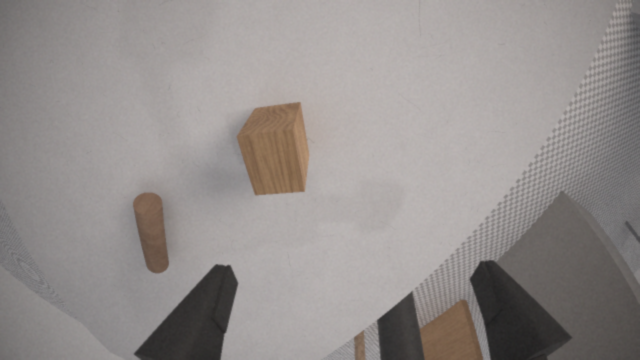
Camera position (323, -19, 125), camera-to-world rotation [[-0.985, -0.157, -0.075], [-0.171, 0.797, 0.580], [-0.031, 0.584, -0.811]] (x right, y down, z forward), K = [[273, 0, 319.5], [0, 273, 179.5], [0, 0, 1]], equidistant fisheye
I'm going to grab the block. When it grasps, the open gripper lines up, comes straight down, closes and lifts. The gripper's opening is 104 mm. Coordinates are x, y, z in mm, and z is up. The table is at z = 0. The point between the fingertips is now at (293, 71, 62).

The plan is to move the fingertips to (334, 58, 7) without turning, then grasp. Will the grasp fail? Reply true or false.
false

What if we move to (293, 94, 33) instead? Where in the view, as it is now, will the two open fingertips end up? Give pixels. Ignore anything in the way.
(249, 254) and (435, 253)
